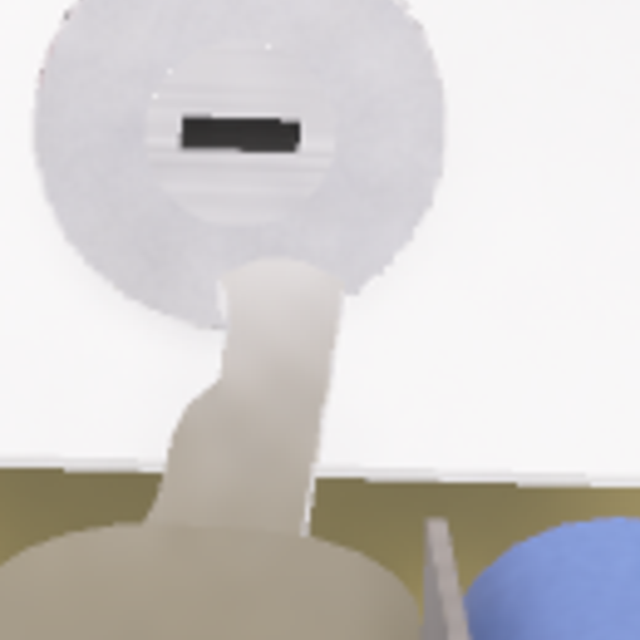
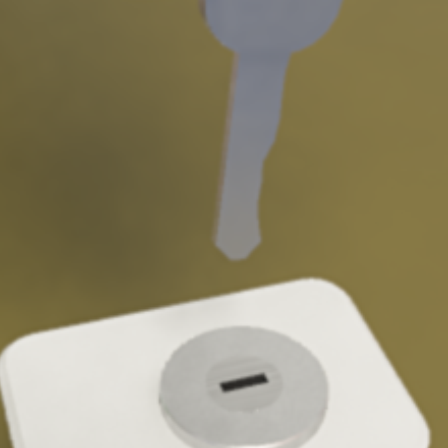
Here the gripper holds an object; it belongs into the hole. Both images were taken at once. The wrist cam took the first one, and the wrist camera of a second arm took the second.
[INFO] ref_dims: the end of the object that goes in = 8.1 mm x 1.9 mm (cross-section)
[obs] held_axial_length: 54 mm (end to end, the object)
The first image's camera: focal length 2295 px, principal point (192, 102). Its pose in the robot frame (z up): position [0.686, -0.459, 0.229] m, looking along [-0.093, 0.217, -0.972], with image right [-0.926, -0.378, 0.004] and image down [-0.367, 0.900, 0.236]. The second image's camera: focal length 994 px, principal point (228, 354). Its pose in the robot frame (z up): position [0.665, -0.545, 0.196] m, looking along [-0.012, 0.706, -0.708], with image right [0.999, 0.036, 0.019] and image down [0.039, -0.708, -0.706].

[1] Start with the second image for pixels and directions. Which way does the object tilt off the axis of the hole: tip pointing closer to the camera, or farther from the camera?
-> closer
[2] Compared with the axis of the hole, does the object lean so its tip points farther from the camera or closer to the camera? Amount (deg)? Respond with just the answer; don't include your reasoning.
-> closer, 8°
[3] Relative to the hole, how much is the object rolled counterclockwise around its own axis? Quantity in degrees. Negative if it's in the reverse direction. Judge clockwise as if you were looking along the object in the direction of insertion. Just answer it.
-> 2
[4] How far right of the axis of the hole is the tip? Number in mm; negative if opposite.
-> -2.3
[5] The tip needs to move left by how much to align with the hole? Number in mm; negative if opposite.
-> -2.3
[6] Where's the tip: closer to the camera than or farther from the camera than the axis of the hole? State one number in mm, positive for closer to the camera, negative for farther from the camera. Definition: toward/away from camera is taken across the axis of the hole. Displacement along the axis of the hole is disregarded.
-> -0.6
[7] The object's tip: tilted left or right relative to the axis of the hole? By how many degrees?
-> left, 5°
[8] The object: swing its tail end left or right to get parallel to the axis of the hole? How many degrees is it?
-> left, 5°
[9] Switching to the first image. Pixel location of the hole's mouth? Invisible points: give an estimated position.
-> (240, 134)
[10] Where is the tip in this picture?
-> (282, 273)
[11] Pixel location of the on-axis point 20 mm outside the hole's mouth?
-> (247, 211)
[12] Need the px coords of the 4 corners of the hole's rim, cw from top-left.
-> (181, 115), (300, 119), (298, 153), (180, 149)
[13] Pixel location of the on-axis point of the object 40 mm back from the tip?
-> (198, 623)
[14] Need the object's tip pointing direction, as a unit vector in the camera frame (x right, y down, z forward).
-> [0.13, -0.33, 0.94]
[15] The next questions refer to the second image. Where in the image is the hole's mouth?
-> (244, 383)
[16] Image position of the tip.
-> (235, 256)
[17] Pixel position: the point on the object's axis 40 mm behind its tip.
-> (270, 6)
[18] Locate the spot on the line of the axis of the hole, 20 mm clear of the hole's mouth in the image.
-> (247, 300)
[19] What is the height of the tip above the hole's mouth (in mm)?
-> 28.9 mm
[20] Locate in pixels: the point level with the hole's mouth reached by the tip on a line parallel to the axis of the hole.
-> (231, 380)
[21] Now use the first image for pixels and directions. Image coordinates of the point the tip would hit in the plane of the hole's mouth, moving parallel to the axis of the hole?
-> (265, 152)
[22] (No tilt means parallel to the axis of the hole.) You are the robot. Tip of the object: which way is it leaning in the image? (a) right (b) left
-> a
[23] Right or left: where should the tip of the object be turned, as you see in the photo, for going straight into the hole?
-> left
